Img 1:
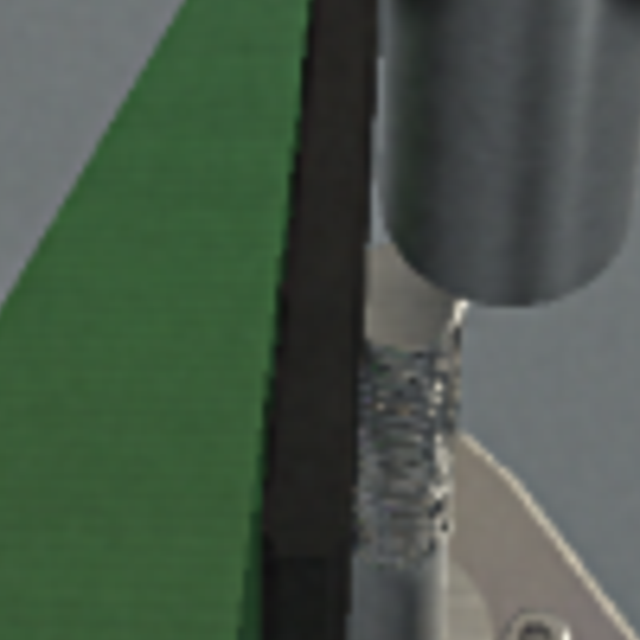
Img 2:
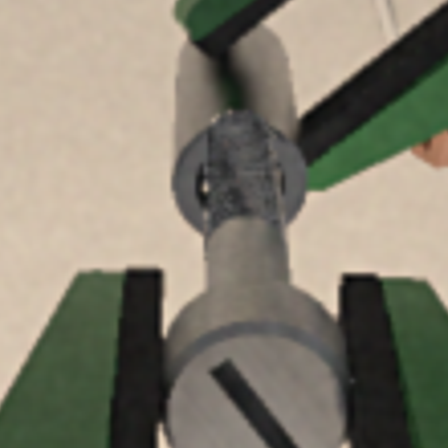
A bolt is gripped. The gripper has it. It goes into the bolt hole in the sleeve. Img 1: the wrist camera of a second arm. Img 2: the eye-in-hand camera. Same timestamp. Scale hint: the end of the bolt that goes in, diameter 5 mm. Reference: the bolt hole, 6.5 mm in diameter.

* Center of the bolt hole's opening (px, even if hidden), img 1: [505, 197]
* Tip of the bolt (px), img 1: [401, 293]
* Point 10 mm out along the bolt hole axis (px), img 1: [494, 339]
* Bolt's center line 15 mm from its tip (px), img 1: [395, 491]
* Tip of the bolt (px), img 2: [239, 140]
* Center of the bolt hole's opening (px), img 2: [240, 185]
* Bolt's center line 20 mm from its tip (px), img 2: [248, 279]
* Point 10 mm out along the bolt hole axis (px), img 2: [244, 250]
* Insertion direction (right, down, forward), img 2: [-0.01, -0.28, 0.96]
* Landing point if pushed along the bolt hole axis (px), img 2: [238, 125]
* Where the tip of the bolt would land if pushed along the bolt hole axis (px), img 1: [402, 253]
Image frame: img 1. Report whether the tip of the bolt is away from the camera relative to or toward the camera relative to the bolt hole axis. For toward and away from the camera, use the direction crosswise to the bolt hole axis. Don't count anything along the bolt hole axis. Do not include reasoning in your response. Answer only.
Toward
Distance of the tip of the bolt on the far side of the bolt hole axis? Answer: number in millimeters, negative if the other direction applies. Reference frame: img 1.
-2.7
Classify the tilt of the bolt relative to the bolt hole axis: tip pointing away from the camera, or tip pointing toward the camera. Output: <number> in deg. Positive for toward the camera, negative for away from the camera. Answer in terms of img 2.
0
